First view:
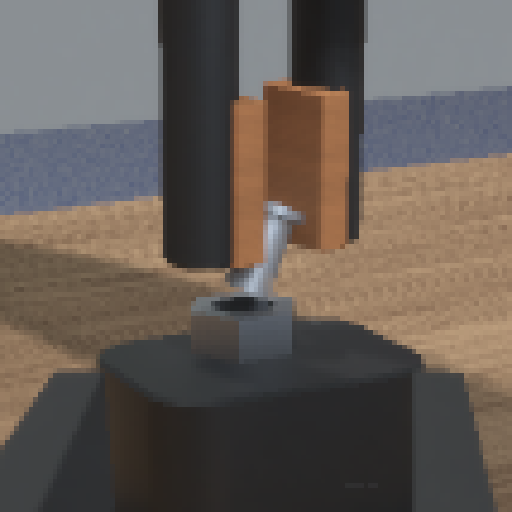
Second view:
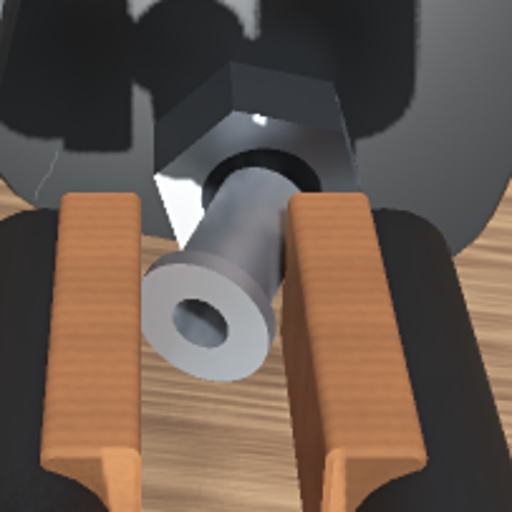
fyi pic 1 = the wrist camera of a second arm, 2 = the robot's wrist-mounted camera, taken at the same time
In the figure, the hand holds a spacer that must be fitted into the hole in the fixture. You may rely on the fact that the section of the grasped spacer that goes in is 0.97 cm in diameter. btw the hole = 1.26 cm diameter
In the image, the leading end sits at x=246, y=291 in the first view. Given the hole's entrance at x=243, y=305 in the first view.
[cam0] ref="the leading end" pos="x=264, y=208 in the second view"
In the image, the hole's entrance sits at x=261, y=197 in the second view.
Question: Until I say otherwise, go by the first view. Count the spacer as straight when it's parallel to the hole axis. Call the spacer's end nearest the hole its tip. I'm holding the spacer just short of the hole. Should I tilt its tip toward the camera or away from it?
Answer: Away from the camera.
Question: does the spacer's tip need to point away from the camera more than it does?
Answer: yes
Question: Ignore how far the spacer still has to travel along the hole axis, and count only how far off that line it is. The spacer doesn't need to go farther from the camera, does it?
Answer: Yes, it does.
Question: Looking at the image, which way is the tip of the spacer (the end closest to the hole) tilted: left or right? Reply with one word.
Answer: left
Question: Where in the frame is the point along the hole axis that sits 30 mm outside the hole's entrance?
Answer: x=240, y=154
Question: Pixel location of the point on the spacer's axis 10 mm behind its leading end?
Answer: x=261, y=243
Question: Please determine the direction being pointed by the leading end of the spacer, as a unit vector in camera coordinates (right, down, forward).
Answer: [-0.31, 0.95, 0.06]
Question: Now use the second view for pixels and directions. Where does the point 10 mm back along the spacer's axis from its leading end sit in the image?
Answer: x=230, y=269
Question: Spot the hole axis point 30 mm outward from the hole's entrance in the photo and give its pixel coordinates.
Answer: x=287, y=428
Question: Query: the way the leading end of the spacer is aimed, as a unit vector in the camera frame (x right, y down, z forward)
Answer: [0.40, -0.42, 0.81]
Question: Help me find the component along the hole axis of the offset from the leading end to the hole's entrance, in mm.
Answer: 3
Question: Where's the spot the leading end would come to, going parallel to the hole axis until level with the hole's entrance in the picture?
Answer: x=262, y=189
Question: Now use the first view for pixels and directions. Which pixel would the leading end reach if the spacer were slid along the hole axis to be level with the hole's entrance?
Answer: x=246, y=306
